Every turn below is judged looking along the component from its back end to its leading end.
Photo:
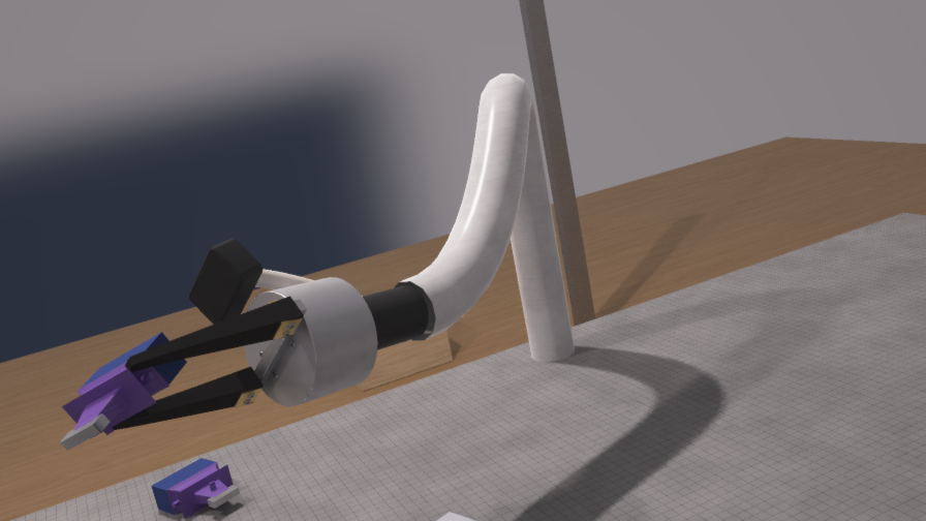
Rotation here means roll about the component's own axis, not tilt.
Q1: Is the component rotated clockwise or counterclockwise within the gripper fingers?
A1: Counterclockwise
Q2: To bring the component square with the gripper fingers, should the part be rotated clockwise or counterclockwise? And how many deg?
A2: 26° clockwise
